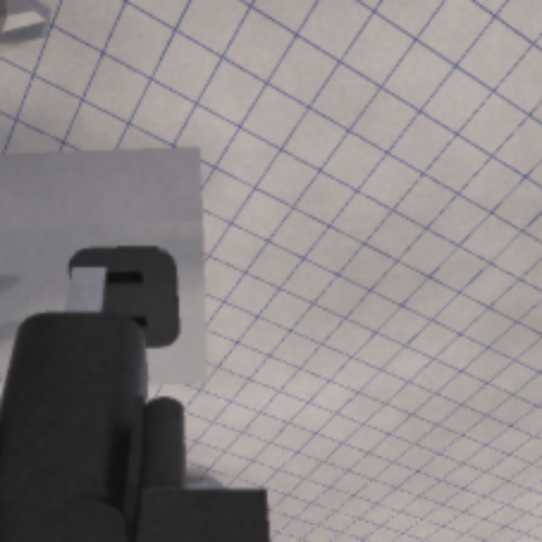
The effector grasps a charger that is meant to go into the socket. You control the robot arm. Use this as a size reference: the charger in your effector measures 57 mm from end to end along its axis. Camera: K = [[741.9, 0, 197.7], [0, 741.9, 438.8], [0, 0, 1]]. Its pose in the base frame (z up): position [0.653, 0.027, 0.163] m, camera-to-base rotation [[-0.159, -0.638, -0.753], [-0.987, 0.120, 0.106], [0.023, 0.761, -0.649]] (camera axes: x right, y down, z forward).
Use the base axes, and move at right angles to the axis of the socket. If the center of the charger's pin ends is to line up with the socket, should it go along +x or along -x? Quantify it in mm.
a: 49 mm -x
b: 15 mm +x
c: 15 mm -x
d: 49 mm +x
c
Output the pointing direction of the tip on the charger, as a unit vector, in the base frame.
[0.00, -0.03, -1.00]
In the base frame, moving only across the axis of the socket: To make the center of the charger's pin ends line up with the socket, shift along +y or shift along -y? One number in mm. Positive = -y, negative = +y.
2
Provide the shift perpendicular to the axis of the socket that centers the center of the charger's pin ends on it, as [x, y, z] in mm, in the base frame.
[-15.0, -2.3, 0.0]
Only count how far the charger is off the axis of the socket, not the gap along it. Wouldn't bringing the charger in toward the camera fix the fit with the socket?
No
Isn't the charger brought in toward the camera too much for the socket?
Yes
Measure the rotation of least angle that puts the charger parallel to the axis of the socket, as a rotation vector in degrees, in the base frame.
[2, 0, 0]
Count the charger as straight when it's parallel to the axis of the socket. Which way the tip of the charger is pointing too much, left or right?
It points too much to the right.
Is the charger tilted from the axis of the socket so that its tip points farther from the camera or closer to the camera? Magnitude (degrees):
0°
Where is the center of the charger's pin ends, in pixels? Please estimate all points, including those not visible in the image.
(94, 295)
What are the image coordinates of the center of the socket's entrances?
(126, 301)
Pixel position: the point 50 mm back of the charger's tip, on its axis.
(63, 502)
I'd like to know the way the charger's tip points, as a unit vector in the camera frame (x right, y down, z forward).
[0.00, -0.76, 0.65]
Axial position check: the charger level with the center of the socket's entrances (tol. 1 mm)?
no
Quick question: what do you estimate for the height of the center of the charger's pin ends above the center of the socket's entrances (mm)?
16 mm
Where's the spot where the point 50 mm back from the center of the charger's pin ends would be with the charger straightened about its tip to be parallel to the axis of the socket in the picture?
(72, 502)
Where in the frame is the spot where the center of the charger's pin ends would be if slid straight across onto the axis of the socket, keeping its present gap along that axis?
(123, 349)
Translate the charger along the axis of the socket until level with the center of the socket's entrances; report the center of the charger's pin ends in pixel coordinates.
(99, 247)
